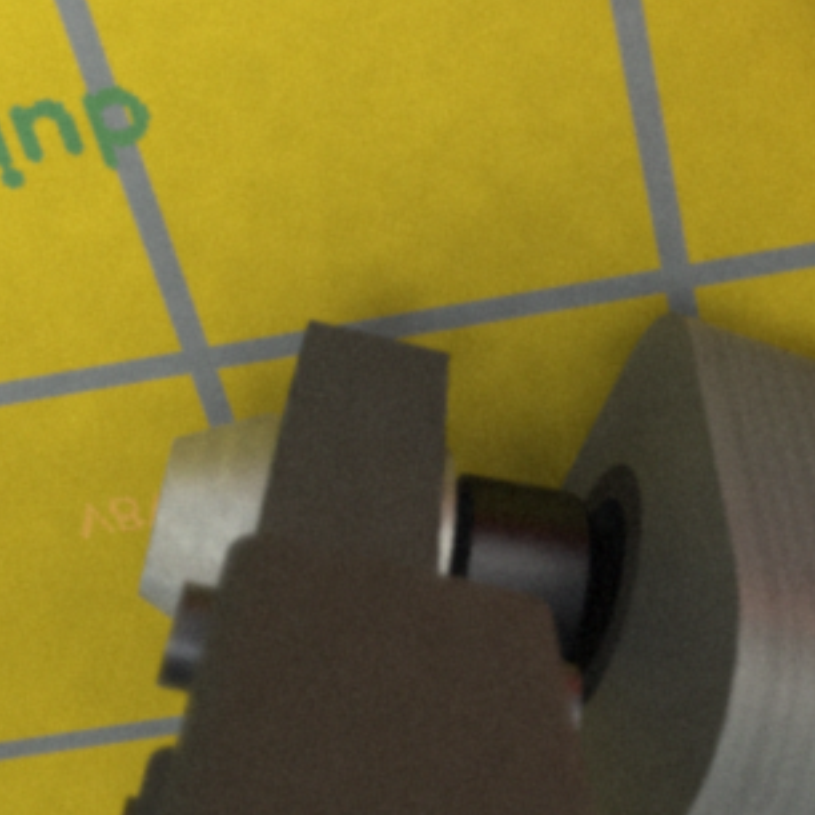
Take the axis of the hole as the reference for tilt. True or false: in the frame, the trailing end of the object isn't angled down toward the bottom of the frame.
False
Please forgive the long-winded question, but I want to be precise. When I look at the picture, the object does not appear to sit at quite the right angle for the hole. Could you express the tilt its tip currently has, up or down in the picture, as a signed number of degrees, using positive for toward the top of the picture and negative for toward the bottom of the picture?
+7°
